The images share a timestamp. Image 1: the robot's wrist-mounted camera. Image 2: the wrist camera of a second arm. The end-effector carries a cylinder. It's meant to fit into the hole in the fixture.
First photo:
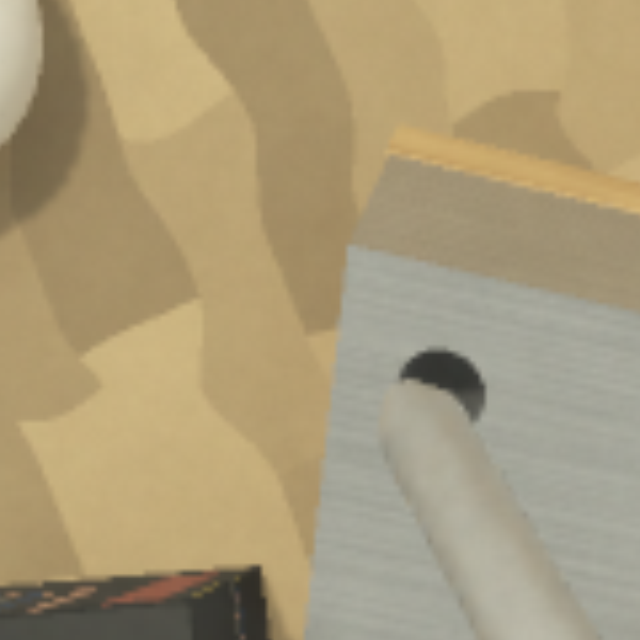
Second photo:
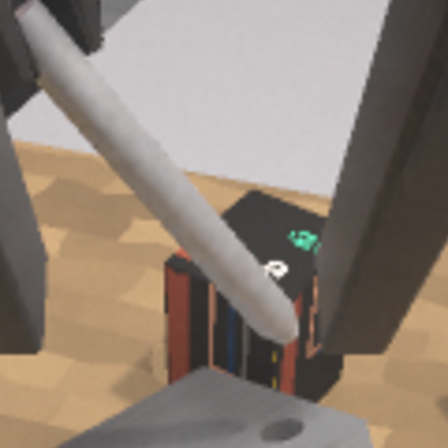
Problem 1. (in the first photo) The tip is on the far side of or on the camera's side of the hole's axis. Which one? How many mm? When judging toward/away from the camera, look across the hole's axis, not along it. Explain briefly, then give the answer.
The first photo: tip at (406, 401), hole at (441, 393)
The second photo: tip at (289, 335), hole at (281, 430)
Let g be the gap along the axis, d the offset away from the first photo's camera, and s the offset to the right in the first photo
s ≈ -3.1 mm
In the first photo it looks 1.7 mm out along the axis: 0.41 g + 0.91 d + 0.02 s = 1.7
In the second photo it looks 17.4 mm out along the axis: 0.89 g + 0.42 d - 0.2 s = 17.4
Solving: g = 22.8 mm, d = -8.3 mm
Final answer: camera's side, 8.3 mm
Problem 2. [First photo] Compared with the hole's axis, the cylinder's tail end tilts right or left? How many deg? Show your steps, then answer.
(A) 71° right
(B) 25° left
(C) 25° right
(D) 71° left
Tip at (406, 401)
30 mm back along its center line: (508, 586)
If it were straight, that would be at (358, 552)
The difference has a component of 154.6 px right
At about 12.21 px/mm, that's 154.6 / 12.21 = 12.7 mm
Its tail end leans asin(12.7 / 30) = 25° that way, so its tip points left
Final answer: C
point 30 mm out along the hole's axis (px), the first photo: (405, 520)
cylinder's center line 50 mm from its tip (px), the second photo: (125, 144)
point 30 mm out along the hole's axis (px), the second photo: (246, 300)
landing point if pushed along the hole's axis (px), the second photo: (315, 435)
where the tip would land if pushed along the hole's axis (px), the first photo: (433, 313)
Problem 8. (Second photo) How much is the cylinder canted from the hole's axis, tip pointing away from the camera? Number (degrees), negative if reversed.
+11
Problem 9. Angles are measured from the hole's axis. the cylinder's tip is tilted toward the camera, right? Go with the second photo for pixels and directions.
no
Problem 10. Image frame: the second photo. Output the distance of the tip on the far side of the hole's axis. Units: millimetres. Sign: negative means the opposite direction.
-5.9
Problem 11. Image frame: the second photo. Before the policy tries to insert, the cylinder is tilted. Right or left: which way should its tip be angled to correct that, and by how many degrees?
Left, 22 degrees
